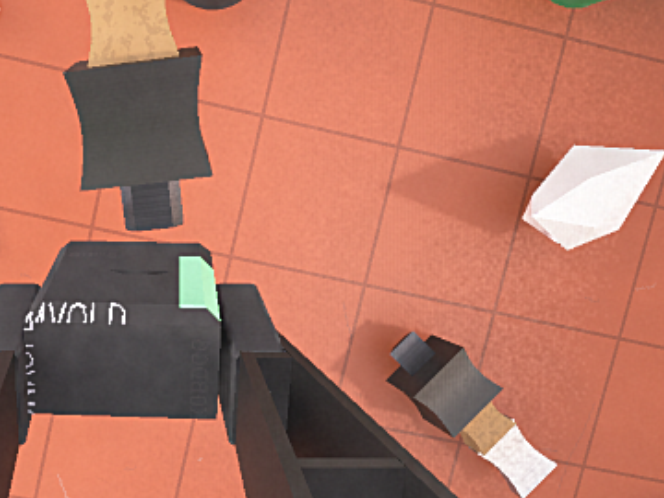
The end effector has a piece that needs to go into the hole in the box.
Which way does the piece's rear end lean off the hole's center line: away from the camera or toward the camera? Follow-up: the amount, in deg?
Toward, 1°

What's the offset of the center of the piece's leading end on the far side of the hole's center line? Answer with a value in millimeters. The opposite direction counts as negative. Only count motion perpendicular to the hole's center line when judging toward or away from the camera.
-15.8

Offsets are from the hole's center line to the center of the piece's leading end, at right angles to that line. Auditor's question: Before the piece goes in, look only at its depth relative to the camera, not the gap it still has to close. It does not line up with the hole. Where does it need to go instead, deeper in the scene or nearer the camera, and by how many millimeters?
Deeper in the scene, 15.8 mm

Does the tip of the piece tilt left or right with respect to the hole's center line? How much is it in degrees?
Right, 7°

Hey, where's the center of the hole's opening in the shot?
[140, 272]

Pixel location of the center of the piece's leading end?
[154, 228]

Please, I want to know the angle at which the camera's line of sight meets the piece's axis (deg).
74°

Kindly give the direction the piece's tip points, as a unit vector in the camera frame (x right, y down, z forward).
[0.13, 0.93, 0.34]

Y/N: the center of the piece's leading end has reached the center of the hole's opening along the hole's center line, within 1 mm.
No

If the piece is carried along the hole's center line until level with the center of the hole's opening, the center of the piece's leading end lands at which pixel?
[153, 309]

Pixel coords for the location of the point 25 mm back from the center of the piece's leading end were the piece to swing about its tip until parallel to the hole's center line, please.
[157, 22]
